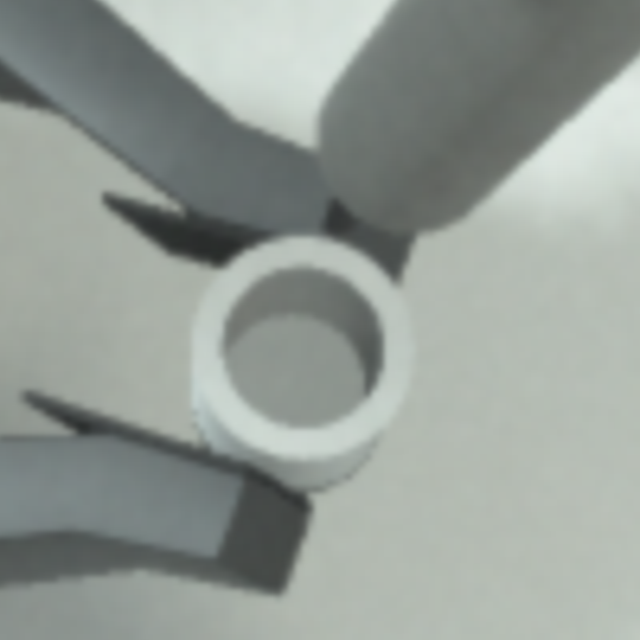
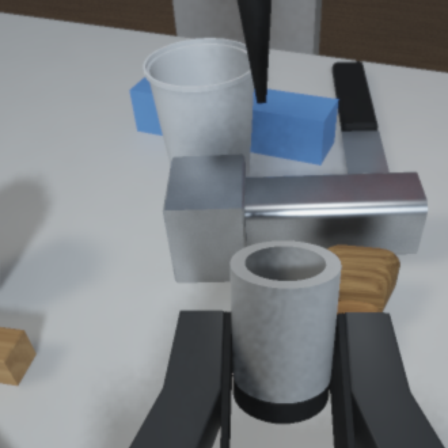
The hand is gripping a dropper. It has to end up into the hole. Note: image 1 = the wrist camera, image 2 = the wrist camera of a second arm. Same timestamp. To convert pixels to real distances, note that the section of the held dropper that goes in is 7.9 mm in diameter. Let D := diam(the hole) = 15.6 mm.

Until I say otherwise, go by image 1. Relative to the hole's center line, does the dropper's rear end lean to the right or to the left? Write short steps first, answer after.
Leading end at (330, 229)
50 mm back along its center line: (500, 38)
If it were straight, that would be at (378, 55)
The difference has a component of 121.0 px to the right
At about 15.65 px/mm, that's 121.0 / 15.65 = 7.7 mm
Its rear end leans asin(7.7 / 50) = 9° that way, so its leading end points to the left
So: right
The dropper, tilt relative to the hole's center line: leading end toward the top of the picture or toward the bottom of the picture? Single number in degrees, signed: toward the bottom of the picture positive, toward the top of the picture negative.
+2
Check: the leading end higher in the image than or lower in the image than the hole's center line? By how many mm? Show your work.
Leading end at (330, 229), hole at (303, 347)
Gap along the axis ≈ 28.9 mm
Pushed straight in, it lands at (312, 297)
Its miss has a component of 50.7 px toward the top of the picture
Scale that way ≈ 10.44 px/mm
Offset = 50.7 / 10.44 = 4.9 mm
So: higher, 4.9 mm
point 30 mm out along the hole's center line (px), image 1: (320, 284)
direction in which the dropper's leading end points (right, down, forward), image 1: [-0.43, 0.28, 0.86]
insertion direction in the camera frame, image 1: [-0.29, 0.26, 0.92]
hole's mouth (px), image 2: (285, 262)
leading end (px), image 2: (261, 103)
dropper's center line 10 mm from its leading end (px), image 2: (256, 34)
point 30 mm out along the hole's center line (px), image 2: (291, 95)
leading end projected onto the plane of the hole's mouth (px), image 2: (260, 264)
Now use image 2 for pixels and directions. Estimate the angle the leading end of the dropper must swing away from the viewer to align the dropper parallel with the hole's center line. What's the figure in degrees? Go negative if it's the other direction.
+8
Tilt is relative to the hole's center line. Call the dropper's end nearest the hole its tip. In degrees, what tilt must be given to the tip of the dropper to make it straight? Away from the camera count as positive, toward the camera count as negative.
+8°
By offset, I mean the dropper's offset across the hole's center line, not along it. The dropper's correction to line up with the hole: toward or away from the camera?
Away
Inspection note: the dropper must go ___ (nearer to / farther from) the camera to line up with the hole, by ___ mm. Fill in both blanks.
Farther from, 1.1 mm
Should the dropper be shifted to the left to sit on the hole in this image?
No
